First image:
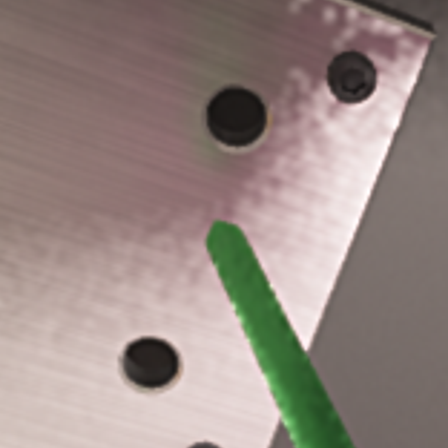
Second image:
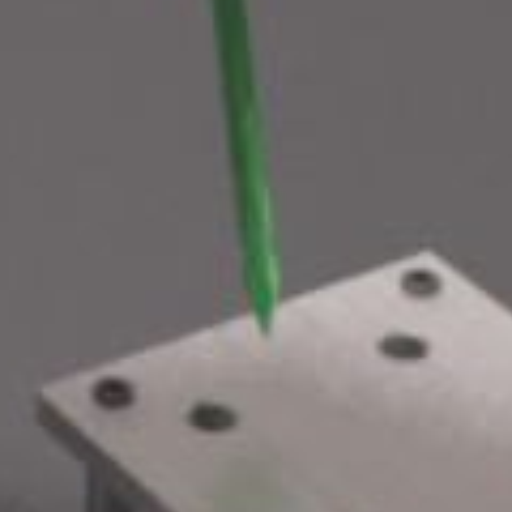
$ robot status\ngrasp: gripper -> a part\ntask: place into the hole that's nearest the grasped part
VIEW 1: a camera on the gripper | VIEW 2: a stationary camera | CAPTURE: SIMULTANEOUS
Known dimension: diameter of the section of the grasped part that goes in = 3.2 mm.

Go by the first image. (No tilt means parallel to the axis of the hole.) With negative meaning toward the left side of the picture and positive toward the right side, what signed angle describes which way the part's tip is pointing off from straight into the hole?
-8°

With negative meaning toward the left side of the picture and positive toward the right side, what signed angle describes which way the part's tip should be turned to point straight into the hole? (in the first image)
+8°

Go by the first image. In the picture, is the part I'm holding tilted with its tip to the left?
Yes

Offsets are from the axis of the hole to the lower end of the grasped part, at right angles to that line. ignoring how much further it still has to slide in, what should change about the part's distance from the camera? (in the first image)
make it closer

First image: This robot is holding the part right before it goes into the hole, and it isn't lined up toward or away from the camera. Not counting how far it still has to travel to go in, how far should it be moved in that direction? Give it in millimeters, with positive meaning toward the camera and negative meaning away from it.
+6.3 mm

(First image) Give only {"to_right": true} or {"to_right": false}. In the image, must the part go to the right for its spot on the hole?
{"to_right": true}

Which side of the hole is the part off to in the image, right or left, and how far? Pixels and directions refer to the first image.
Left, 2.1 mm

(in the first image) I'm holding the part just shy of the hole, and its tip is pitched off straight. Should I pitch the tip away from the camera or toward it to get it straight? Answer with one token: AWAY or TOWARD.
TOWARD

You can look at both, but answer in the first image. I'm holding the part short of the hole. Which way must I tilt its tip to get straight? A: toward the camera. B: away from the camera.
A
